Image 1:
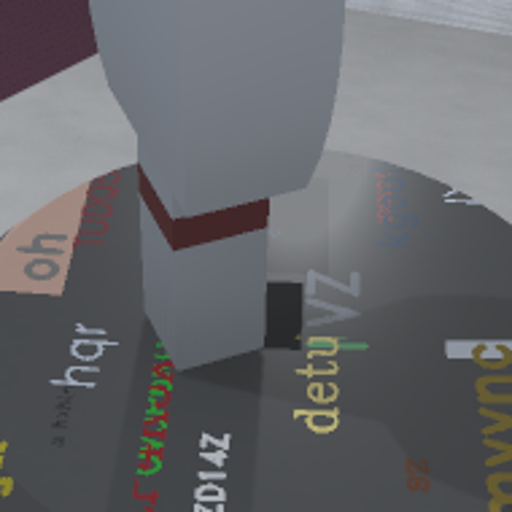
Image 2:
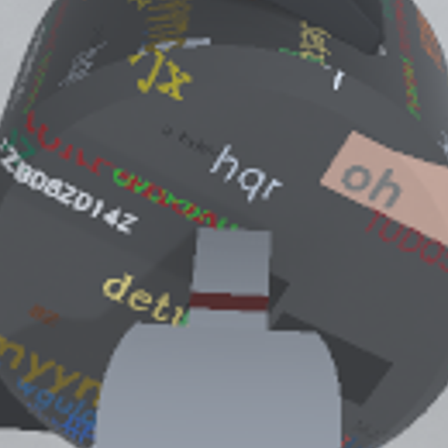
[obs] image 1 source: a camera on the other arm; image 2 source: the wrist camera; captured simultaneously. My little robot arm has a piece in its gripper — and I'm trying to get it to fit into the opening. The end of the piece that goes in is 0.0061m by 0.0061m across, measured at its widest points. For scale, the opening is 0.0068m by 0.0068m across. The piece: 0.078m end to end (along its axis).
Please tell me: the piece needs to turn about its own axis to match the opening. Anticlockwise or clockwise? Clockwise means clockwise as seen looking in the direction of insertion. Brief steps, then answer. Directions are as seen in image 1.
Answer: Across its tip, its midline runs from (160, 342) to (246, 319)
Matched to the opening, that would run from (157, 328) to (249, 333)
So it's rolled about 26° anticlockwise
Answer: clockwise

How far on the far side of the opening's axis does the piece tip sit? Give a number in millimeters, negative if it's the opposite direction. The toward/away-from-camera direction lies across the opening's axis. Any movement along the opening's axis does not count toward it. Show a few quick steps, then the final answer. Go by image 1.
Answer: Image 1: tip at (203, 331), opening at (253, 313)
Image 2: tip at (233, 258), opening at (237, 294)
Let g be the gap along the axis, d the offset away from image 1's camera, and s the offset to the right in image 1
s ≈ -3.3 mm
In image 1 it looks -1.3 mm out along the axis: 0.73 g + 0.68 d + 0.02 s = -1.3
In image 2 it looks -0.6 mm across the axis (right is positive): 0.93 d - 0.37 s = -0.6
Solving: g = 0.1 mm, d = -2.0 mm
Answer: -2.0
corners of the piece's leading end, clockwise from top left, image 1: (144, 313), (228, 291), (264, 348), (176, 373)
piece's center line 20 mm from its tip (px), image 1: (201, 80)
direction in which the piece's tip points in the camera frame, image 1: [-0.02, 0.89, 0.45]
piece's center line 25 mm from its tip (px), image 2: (219, 434)
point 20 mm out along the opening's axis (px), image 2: (227, 433)
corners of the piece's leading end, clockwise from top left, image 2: (198, 225), (270, 229), (267, 290), (196, 286)
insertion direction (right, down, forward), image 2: [0.07, -0.46, 0.89]
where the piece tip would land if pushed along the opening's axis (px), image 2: (233, 257)
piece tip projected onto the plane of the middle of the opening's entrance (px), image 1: (203, 332)

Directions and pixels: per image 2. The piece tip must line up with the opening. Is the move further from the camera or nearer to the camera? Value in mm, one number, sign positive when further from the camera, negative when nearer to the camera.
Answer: 3.8

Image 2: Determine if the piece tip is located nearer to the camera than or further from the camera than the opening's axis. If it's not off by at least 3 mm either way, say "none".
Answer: nearer
